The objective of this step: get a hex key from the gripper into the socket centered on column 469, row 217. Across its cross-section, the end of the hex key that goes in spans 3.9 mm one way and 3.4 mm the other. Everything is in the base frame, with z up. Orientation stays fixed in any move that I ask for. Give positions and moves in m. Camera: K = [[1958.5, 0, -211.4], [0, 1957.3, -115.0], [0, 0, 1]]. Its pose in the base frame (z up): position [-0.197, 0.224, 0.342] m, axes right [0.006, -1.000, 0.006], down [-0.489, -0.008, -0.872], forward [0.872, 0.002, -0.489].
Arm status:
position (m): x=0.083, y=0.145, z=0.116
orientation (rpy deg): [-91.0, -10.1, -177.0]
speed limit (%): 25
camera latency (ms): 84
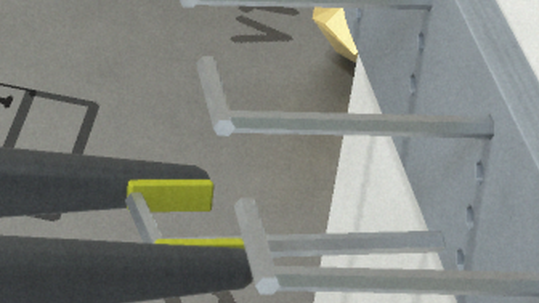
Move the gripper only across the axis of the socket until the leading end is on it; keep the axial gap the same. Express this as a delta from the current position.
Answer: x=0.005, y=0.000, z=0.001
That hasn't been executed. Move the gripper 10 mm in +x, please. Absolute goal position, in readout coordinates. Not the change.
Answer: x=0.093, y=0.145, z=0.116
